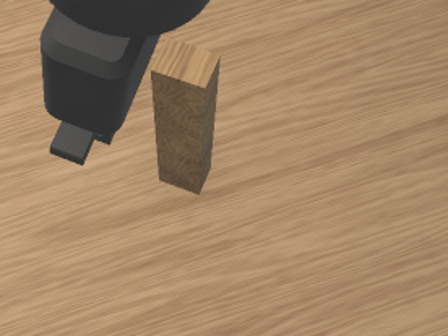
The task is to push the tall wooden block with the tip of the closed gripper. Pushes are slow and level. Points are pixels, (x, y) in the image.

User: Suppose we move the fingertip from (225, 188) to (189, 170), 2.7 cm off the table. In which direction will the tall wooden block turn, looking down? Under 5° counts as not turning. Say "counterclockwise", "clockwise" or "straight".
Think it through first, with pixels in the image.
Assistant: In the image, it goes mostly left.
The center of mass is at (185, 126). Projected to the push's height, it's at (184, 155).
The push's line passes below the center of mass.
Pushing left, below the center of mass, turns it clockwise.
Answer: clockwise
